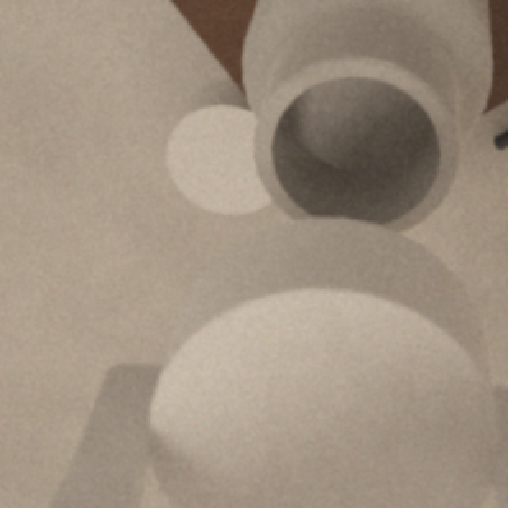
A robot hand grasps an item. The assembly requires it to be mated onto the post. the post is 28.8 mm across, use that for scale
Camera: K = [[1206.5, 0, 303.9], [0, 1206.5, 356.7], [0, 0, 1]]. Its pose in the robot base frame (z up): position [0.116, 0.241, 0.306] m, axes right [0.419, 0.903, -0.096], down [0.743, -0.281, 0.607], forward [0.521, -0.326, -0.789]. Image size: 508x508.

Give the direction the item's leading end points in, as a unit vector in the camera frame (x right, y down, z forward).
[0.05, -0.49, 0.87]
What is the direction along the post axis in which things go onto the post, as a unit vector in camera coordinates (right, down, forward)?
[0.10, -0.61, 0.79]
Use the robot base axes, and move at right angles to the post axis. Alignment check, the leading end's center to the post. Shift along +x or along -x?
+x
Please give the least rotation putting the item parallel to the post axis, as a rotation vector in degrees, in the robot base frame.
[6, 6, 0]
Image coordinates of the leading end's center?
[328, 361]
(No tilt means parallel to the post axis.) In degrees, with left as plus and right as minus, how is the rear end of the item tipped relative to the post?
-2°
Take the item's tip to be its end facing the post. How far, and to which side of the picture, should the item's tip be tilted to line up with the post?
2° to the right
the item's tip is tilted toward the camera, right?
no
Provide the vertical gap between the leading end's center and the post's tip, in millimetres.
49
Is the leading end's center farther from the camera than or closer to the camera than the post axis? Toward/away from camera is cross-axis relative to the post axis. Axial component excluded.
closer
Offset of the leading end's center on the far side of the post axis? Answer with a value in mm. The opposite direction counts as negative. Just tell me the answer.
-2
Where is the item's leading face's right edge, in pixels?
[483, 378]
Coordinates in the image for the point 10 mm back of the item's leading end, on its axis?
[325, 411]
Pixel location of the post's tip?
[355, 155]
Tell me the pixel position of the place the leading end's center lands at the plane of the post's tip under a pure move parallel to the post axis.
[356, 145]
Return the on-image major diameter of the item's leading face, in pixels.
312
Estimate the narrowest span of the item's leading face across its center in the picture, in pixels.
271
